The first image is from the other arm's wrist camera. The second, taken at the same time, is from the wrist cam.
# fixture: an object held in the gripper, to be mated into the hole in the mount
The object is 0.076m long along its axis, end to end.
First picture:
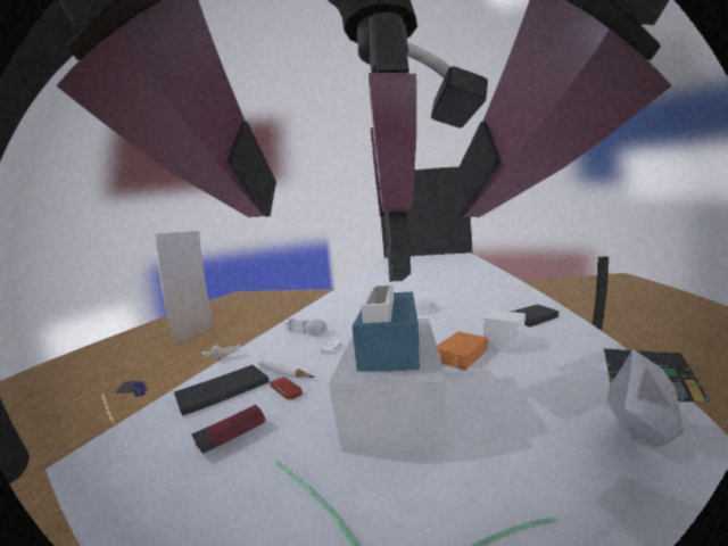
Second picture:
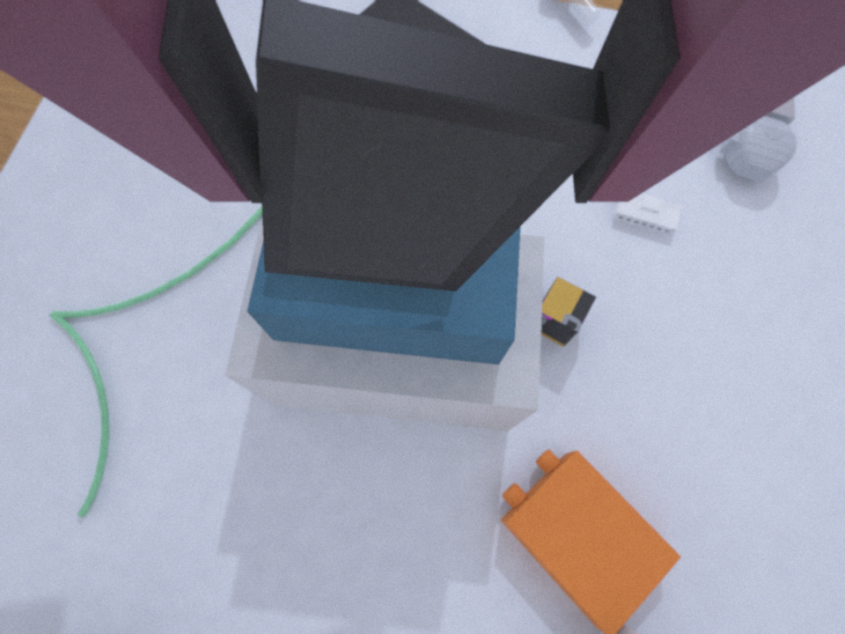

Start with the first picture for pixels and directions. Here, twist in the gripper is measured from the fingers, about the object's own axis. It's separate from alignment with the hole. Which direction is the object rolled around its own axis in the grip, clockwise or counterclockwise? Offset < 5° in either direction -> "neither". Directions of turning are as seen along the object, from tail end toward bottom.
neither
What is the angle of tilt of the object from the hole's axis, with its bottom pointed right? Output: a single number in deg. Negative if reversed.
-1.4
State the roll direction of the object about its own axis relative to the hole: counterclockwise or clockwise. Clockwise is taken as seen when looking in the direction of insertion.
counterclockwise
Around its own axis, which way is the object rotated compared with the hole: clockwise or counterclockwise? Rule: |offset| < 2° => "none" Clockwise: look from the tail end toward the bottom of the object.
counterclockwise
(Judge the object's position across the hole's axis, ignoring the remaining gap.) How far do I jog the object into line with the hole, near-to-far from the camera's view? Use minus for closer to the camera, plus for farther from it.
-2.1 mm
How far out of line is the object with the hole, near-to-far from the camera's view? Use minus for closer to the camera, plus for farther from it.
+2.1 mm
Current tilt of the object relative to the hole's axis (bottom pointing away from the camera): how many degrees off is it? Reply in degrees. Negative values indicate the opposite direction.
-15.0
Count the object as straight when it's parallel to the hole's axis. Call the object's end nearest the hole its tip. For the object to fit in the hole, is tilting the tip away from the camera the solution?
Yes
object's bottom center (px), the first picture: (398, 278)
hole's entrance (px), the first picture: (379, 293)
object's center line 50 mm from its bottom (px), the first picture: (394, 212)
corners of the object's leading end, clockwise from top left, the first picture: (393, 275), (410, 274), (402, 281), (389, 281)
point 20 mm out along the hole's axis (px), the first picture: (376, 265)
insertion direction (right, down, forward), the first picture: [0.09, 0.99, 0.14]
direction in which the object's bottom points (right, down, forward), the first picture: [0.04, 0.99, -0.12]
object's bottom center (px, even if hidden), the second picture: (365, 263)
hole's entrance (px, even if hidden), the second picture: (365, 233)
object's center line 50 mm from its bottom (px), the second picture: (408, 163)
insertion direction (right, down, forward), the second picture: [-0.01, 0.32, 0.95]
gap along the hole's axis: 9.4 mm
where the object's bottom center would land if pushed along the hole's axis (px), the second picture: (368, 277)
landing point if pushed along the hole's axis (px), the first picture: (399, 291)
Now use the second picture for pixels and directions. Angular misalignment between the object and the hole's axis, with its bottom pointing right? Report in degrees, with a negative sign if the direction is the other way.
-14.1
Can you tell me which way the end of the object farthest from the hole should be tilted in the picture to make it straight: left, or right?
Left
